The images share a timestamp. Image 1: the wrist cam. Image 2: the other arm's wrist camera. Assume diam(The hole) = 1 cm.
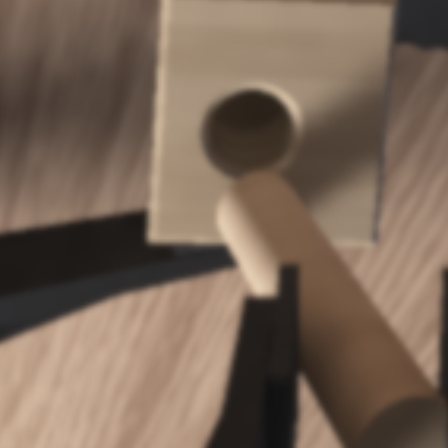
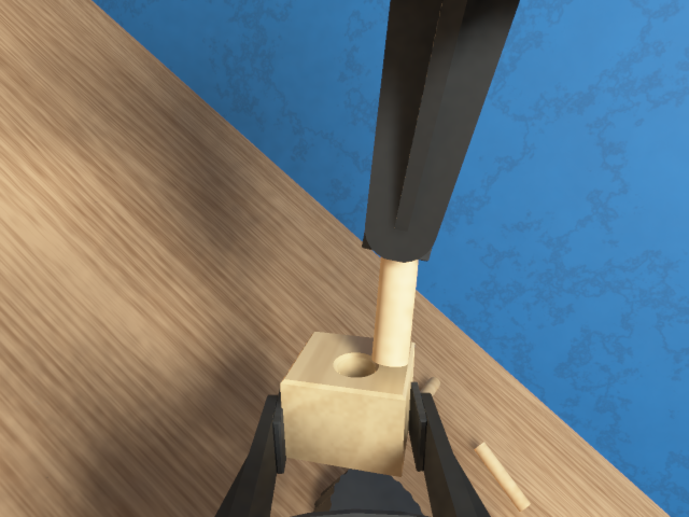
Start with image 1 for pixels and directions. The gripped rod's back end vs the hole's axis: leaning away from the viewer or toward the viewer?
Away

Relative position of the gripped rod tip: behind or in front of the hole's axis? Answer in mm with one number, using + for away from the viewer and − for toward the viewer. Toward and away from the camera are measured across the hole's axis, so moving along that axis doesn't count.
8.6

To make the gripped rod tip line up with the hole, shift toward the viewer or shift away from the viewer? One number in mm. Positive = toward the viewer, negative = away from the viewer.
8.6

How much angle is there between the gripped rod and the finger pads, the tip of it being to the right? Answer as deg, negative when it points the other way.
-21

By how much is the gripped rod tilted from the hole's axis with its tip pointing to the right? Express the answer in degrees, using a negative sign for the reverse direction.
-13
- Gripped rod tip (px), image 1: [256, 209]
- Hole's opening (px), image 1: [252, 132]
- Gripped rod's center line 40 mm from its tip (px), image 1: [385, 411]
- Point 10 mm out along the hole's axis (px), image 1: [256, 165]
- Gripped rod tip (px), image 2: [389, 360]
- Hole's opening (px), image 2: [356, 364]
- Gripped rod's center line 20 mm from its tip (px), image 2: [397, 282]
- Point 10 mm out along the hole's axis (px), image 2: [356, 329]
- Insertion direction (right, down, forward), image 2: [0.00, 0.95, 0.32]
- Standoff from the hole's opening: 1.8 mm
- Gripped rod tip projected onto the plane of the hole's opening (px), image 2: [389, 366]
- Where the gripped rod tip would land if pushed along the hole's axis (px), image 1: [255, 203]
